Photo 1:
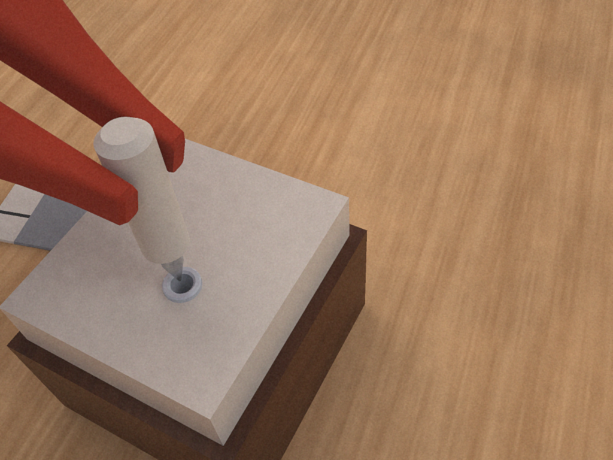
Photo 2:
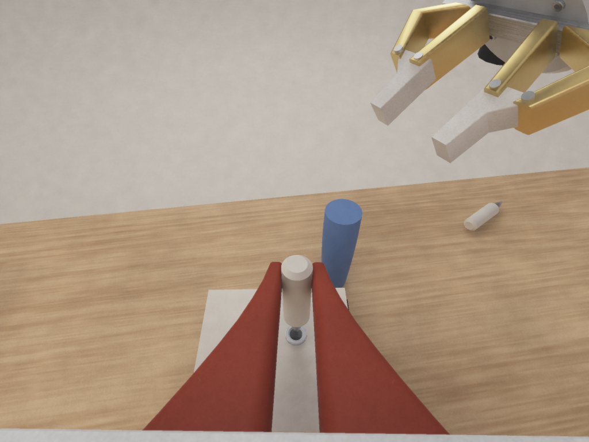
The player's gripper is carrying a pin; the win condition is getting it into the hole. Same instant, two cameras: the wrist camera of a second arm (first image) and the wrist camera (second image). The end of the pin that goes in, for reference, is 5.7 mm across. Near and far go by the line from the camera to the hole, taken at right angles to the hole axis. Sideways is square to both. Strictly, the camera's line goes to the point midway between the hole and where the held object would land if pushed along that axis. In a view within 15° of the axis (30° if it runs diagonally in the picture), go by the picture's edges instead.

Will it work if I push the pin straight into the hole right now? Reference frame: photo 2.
Yes. It's lined up and straight, so slide it straight in.
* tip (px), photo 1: (179, 279)
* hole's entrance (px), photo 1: (181, 282)
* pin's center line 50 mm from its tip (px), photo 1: (125, 143)
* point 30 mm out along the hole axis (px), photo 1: (152, 210)
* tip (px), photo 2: (296, 331)
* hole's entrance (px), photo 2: (296, 333)
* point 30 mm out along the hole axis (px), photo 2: (296, 300)
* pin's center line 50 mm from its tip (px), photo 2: (297, 269)
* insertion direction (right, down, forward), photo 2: [-0.01, 0.70, 0.71]
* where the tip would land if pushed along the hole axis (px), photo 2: (296, 333)
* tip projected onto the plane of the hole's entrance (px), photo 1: (180, 282)
